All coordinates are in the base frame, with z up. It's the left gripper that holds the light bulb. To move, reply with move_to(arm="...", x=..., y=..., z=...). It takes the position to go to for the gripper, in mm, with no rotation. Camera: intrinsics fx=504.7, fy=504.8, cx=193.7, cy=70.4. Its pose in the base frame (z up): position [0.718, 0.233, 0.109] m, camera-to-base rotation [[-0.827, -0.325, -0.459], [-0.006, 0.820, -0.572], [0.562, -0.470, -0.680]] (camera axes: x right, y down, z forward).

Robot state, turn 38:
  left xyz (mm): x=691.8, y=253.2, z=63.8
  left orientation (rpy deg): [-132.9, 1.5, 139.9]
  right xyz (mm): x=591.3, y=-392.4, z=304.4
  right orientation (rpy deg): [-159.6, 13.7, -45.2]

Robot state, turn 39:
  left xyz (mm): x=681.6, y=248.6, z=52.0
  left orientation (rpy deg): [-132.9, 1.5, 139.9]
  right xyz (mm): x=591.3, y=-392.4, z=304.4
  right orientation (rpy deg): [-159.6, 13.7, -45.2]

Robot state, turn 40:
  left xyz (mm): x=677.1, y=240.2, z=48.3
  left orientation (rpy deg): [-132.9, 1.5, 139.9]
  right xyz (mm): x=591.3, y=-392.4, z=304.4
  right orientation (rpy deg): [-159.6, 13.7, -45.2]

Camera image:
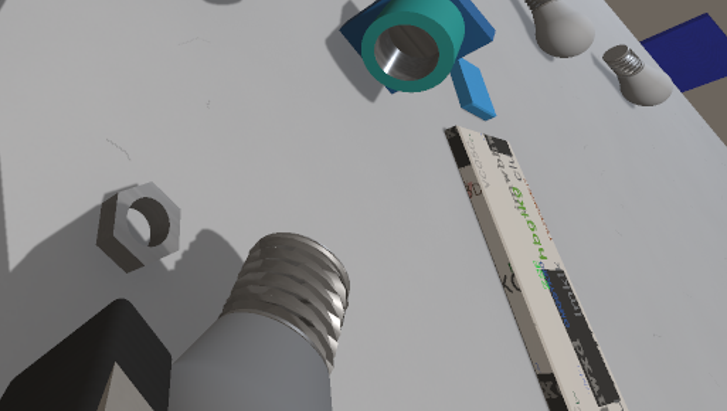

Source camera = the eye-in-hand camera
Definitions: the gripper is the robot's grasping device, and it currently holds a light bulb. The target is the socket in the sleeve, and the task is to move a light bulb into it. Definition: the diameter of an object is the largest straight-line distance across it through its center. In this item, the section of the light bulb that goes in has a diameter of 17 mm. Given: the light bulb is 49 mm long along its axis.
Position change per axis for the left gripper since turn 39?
x=-4.5, y=-8.4, z=-3.7
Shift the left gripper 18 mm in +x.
move_to(arm="left", x=695.1, y=240.2, z=48.3)
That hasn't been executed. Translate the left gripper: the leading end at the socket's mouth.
move_to(arm="left", x=625.5, y=173.9, z=48.4)
